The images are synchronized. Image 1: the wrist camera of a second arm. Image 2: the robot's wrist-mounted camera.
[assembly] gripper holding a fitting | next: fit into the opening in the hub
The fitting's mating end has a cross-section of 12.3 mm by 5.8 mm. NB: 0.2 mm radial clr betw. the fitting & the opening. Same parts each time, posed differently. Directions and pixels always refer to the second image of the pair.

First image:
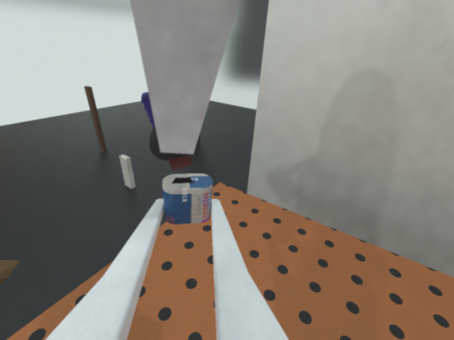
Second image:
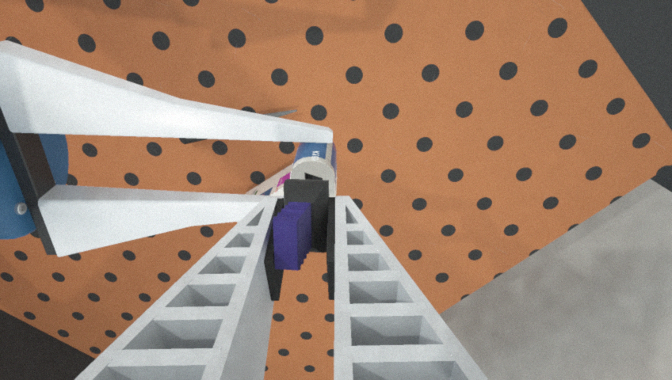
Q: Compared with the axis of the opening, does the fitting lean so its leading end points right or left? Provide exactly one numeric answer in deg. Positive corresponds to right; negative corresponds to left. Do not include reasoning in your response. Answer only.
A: 9
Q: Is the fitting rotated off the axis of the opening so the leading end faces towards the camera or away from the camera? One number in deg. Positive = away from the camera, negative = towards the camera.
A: 15
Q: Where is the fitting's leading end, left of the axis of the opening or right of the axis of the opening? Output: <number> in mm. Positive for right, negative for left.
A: 2
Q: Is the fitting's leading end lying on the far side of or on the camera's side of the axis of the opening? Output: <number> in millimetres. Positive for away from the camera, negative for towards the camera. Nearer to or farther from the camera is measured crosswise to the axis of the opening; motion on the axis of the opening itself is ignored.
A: 0
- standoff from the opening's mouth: 9 mm

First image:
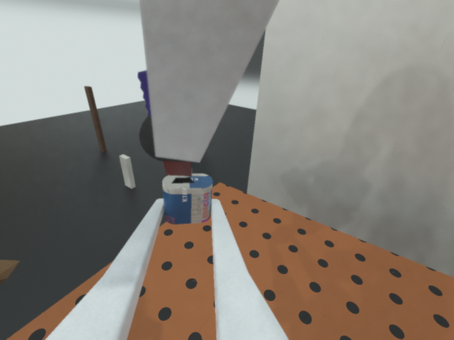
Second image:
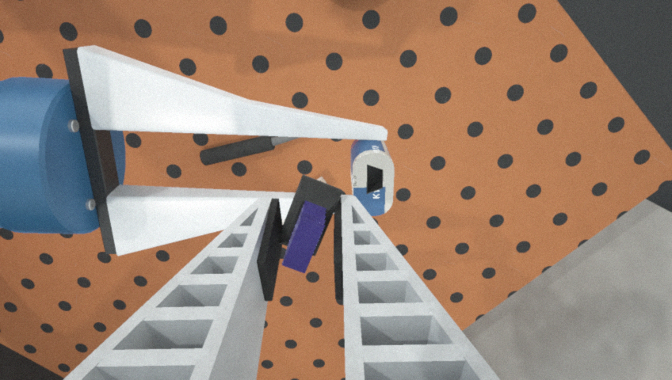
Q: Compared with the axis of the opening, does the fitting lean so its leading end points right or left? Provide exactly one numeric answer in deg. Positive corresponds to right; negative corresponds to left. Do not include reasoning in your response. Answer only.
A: -1
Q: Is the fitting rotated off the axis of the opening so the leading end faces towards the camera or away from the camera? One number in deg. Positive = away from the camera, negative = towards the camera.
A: 10
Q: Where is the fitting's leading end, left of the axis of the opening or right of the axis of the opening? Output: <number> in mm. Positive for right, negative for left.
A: -25
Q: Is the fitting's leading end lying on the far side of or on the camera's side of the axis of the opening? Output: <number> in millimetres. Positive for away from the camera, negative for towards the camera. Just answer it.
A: -2
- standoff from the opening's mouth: 19 mm

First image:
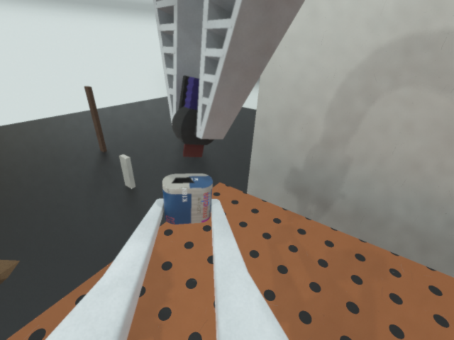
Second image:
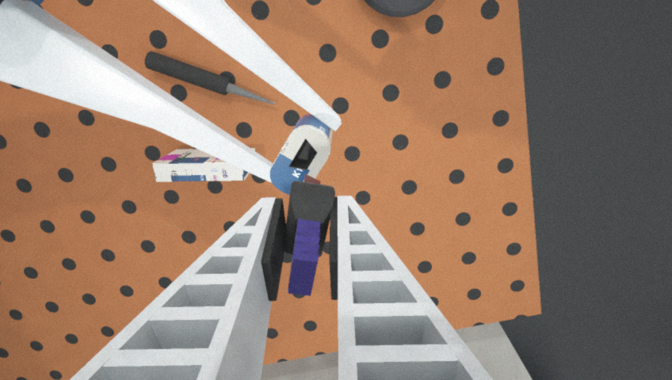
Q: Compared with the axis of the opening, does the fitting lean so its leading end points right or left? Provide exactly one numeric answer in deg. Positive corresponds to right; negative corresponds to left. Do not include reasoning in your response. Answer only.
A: -5
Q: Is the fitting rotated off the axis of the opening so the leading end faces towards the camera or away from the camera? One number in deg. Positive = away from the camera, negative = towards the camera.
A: -11
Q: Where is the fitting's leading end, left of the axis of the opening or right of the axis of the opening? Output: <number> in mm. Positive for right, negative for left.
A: 6
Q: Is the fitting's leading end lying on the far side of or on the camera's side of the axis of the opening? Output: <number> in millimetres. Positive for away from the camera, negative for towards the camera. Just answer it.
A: 6
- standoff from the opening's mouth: 13 mm

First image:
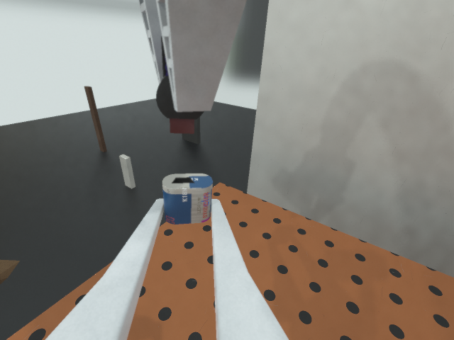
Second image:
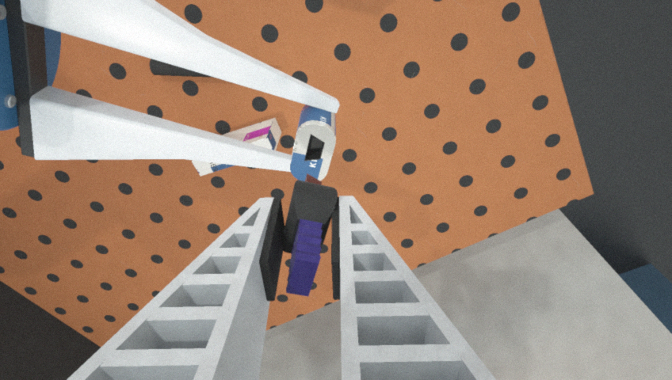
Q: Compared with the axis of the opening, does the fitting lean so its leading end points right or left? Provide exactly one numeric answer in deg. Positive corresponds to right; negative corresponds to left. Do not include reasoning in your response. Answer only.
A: 0
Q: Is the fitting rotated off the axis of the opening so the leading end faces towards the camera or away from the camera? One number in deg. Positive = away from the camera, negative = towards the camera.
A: 0
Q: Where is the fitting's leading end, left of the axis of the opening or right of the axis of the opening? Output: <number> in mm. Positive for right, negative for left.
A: 0
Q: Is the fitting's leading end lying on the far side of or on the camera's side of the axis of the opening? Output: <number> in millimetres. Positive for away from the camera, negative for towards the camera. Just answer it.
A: 0
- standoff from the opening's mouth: 30 mm
